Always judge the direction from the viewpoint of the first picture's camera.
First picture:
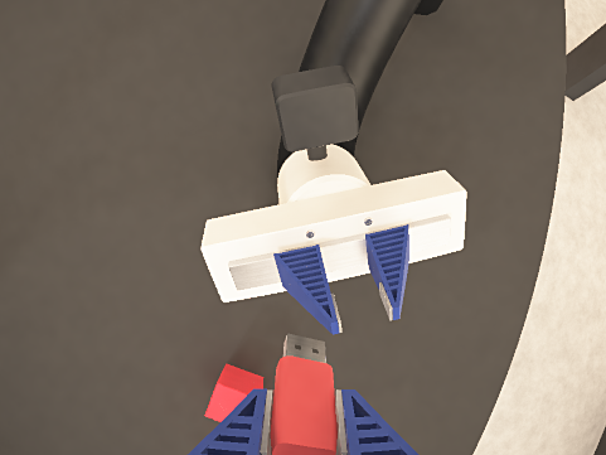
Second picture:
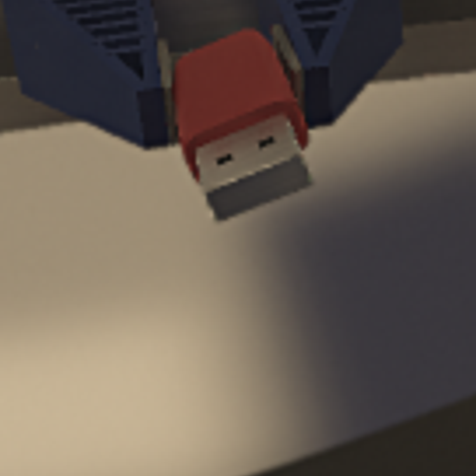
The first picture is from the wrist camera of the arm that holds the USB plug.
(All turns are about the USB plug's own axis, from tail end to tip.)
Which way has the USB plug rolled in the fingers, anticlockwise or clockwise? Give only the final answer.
Clockwise
